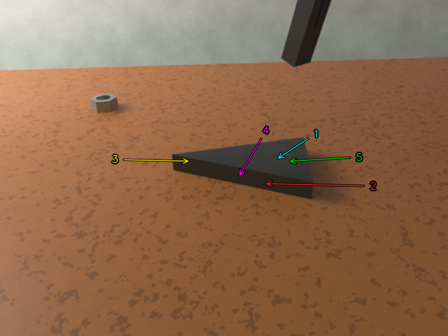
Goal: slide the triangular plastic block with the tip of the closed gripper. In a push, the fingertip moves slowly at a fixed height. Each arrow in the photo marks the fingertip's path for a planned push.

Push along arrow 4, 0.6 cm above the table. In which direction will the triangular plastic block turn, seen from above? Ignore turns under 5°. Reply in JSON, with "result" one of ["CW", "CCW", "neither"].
{"result": "CCW"}
